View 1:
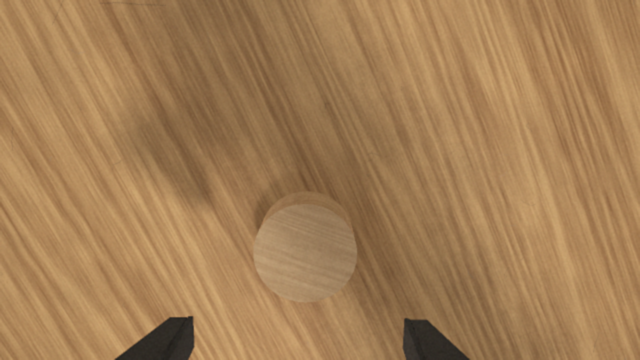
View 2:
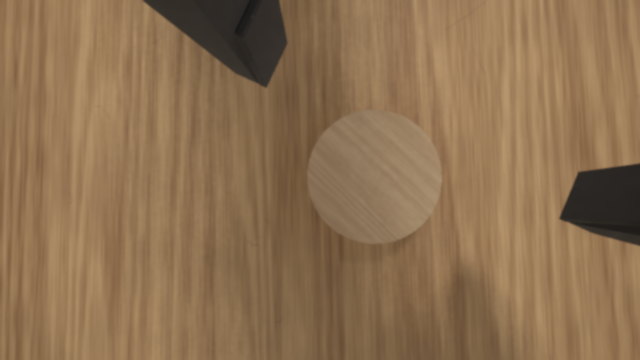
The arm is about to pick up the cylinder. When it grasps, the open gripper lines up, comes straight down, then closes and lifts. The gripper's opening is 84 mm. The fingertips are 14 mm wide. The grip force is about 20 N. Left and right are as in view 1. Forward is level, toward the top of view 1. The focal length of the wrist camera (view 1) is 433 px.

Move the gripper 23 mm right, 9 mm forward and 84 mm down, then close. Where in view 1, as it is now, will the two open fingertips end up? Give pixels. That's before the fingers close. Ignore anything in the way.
[272, 239] and [415, 241]

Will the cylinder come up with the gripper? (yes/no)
no

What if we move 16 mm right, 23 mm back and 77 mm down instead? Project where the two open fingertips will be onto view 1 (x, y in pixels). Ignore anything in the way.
[260, 295] and [403, 296]

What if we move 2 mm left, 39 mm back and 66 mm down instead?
[227, 329] and [374, 331]

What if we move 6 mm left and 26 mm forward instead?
[174, 271] and [389, 273]

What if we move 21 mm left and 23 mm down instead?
[162, 303] and [347, 305]

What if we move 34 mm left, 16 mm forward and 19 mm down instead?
[128, 274] and [319, 277]

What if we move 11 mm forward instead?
[192, 305] and [404, 307]
